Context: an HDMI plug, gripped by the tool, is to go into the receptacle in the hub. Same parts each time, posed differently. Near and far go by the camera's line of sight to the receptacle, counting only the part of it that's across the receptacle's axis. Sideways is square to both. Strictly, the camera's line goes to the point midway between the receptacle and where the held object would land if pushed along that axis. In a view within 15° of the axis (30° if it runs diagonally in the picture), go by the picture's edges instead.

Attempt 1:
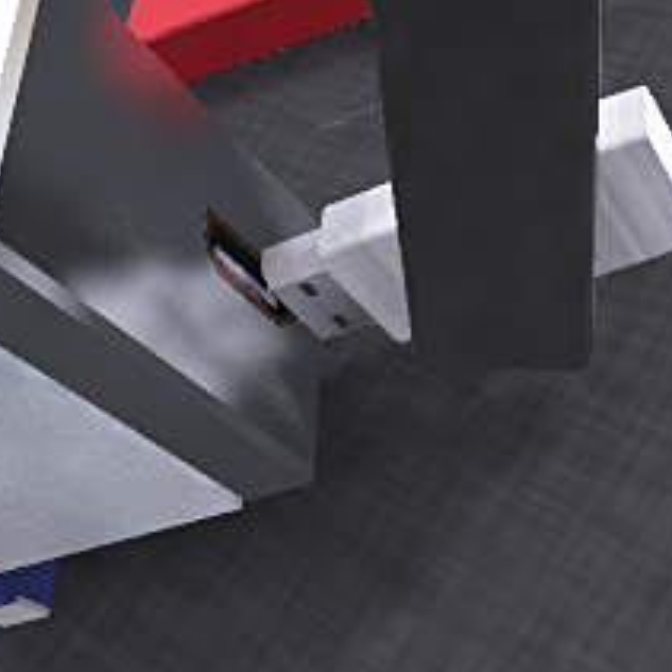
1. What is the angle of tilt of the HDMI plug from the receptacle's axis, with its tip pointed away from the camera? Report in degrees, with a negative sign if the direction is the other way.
1.8

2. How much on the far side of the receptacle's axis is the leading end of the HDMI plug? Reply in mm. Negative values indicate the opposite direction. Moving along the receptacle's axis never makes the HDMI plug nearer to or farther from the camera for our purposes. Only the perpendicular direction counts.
4.2

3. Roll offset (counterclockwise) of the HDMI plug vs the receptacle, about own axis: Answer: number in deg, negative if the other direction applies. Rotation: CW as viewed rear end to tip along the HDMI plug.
-4.9
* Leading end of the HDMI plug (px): [297, 301]
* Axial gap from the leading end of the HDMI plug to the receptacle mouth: 1.9 mm

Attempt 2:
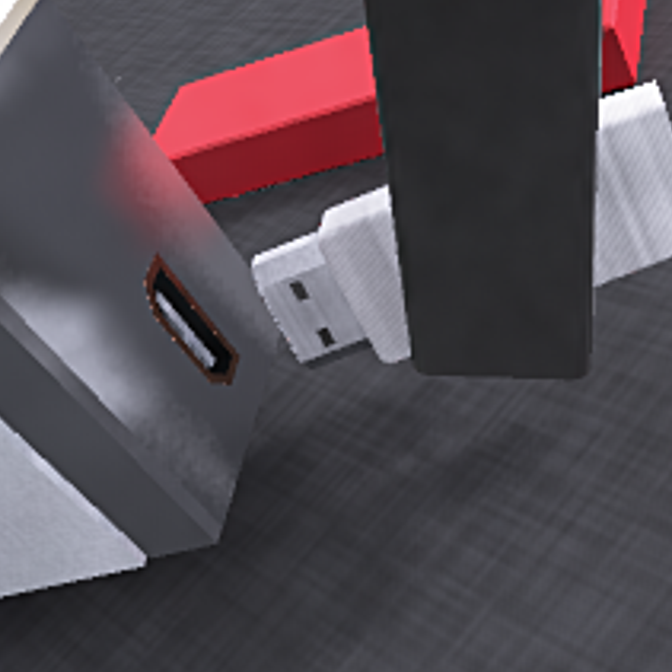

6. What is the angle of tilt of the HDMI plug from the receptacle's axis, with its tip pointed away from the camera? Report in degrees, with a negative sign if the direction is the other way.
-8.9

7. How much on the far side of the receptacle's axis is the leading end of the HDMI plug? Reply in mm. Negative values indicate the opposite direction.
0.8

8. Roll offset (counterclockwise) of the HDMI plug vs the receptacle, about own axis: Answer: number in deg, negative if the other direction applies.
-12.2
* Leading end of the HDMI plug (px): [281, 318]
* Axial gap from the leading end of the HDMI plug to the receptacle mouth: 10.9 mm

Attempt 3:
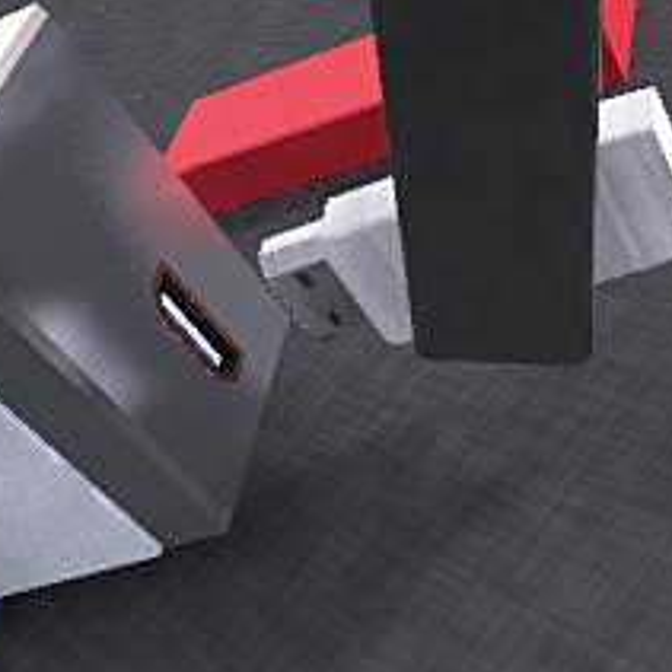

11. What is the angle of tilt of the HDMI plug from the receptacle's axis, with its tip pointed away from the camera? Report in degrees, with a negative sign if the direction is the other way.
0.0

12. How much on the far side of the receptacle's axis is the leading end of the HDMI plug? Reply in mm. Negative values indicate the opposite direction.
0.0

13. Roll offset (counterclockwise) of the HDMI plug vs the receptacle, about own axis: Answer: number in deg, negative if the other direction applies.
0.0
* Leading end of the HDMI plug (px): [292, 297]
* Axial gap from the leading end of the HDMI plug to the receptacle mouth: 13.6 mm

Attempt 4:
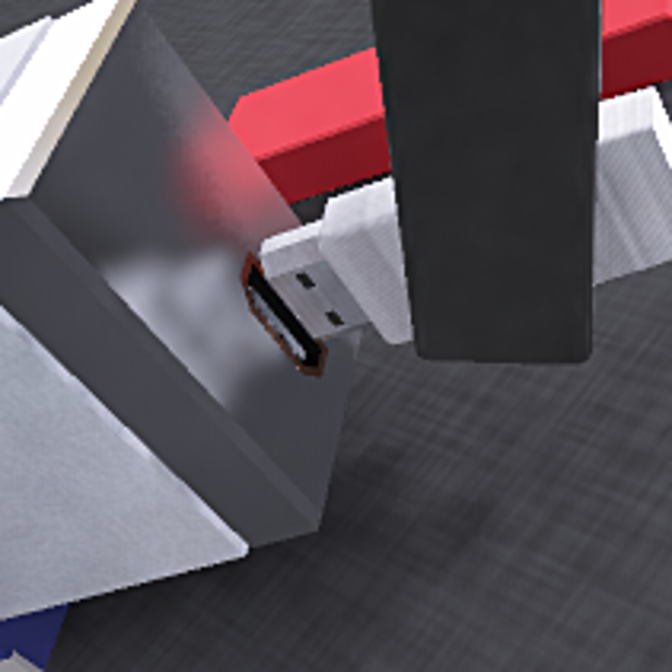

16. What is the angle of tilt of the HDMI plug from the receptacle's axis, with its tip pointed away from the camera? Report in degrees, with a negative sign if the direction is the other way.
0.6

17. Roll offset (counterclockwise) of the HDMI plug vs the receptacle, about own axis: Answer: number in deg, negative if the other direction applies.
0.0
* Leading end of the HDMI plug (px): [292, 297]
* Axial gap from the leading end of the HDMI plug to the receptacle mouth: 2.1 mm

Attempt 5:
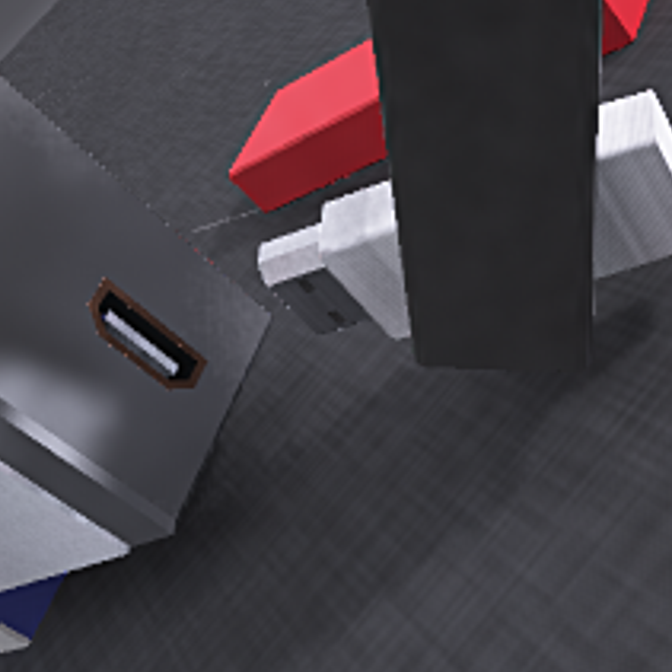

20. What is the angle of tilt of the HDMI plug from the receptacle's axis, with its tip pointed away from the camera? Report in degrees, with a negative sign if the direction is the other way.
-14.7

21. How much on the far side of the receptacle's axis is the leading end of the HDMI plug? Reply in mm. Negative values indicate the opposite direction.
1.8

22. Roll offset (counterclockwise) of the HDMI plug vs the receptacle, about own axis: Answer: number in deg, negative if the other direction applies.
9.7
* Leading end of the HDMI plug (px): [292, 296]
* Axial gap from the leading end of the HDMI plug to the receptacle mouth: 24.8 mm

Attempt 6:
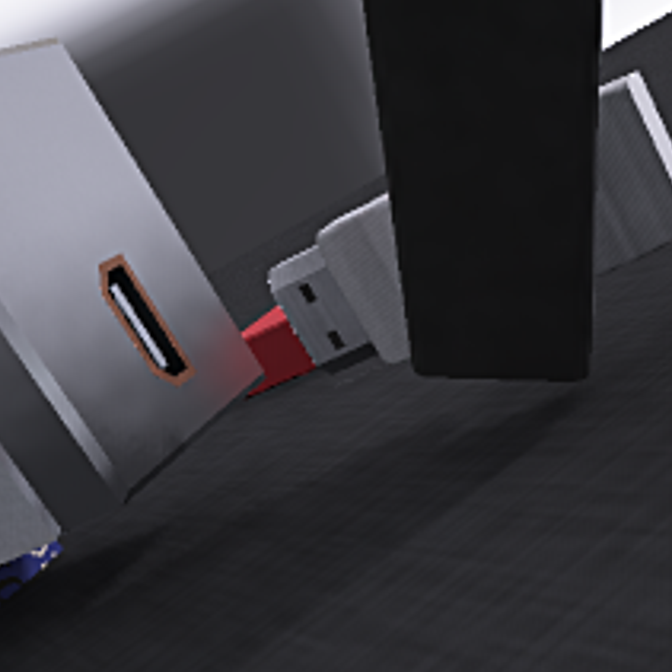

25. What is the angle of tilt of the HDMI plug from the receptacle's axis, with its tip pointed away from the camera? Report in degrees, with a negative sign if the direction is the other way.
0.0

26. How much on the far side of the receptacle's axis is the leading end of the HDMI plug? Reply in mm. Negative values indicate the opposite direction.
0.5

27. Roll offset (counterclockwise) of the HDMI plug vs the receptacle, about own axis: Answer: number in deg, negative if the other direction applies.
0.9
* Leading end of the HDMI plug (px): [300, 323]
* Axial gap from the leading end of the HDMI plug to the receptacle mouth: 19.0 mm

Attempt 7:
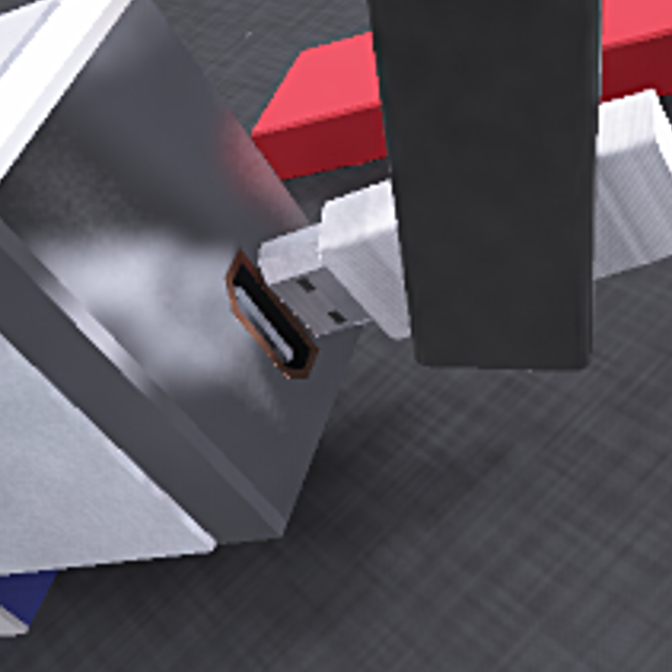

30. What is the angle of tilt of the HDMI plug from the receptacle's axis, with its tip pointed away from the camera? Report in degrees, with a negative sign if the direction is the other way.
-5.8

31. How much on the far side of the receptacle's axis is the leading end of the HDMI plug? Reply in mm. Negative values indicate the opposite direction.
2.6

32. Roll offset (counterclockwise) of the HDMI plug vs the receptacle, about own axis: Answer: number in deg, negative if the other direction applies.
8.7
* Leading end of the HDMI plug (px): [292, 296]
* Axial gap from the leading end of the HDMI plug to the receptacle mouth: 2.1 mm

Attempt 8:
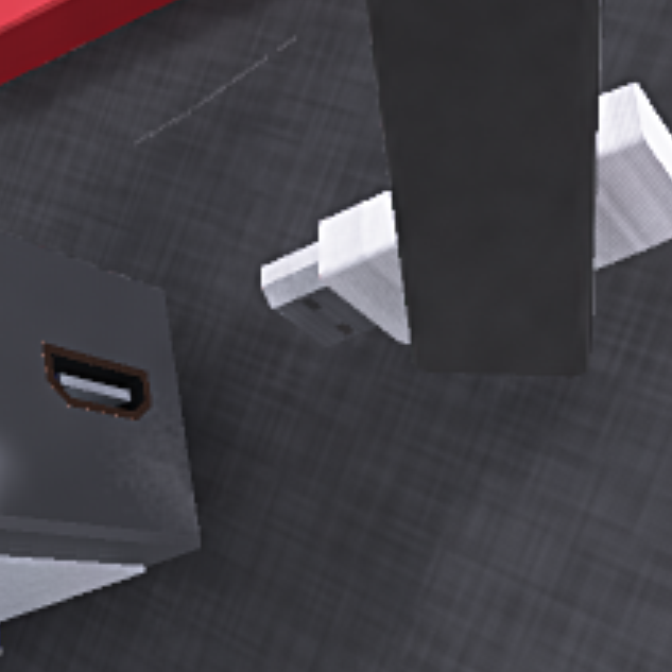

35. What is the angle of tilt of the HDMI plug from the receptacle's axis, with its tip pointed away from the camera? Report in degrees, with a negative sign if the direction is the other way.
0.4

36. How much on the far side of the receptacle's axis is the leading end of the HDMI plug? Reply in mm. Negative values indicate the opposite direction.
2.6

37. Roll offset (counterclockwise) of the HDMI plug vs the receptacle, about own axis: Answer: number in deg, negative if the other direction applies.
-14.6
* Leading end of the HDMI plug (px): [299, 313]
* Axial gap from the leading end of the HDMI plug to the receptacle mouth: 28.4 mm
